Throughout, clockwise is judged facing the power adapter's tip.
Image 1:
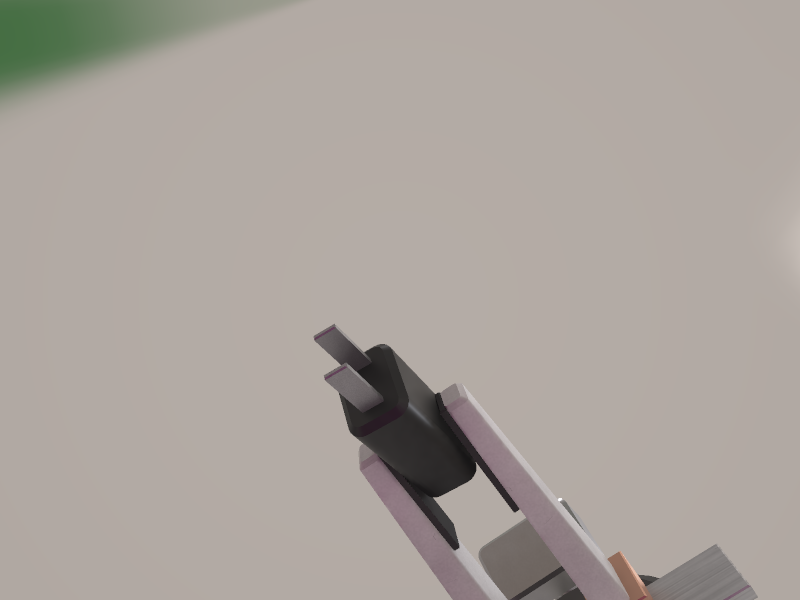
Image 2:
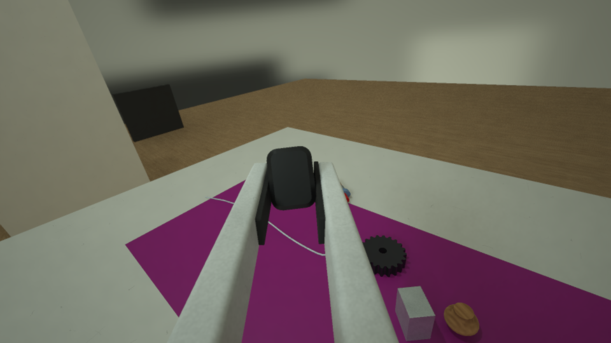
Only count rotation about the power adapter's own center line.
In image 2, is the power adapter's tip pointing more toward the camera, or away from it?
away
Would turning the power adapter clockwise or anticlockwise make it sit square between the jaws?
anticlockwise
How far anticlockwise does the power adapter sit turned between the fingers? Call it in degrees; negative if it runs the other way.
-5.7
